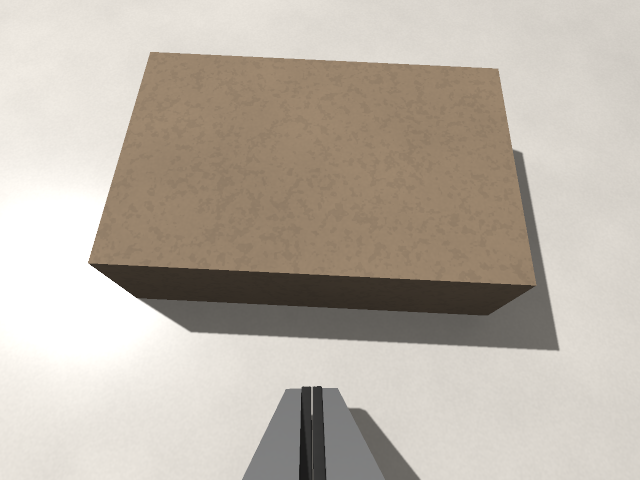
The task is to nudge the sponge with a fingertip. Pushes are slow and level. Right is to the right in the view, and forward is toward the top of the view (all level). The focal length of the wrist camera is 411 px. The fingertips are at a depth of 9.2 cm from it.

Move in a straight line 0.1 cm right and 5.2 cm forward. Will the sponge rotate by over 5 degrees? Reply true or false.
false

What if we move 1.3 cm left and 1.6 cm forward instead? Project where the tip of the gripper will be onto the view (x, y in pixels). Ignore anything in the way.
(259, 329)

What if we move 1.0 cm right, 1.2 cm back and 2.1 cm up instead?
(370, 471)
